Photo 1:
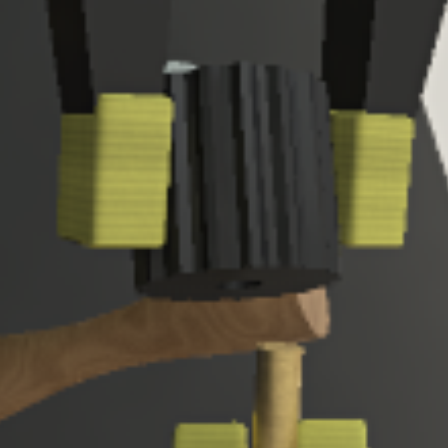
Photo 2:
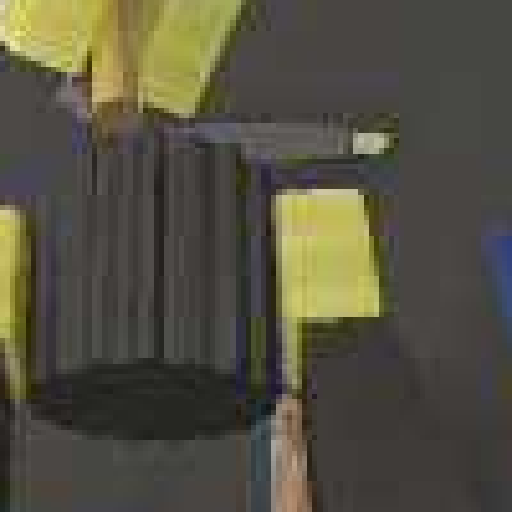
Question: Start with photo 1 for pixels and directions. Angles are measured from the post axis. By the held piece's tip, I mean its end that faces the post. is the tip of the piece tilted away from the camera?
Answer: no
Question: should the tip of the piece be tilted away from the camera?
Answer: yes
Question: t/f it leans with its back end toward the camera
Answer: false
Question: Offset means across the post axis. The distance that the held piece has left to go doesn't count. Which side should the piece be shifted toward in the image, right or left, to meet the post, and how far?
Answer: Right, 5.0 mm
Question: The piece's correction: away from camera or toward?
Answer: Toward the camera.
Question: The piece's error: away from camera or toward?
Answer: Away from the camera.
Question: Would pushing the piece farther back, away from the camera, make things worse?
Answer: Yes
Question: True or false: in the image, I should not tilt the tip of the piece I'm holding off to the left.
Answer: False
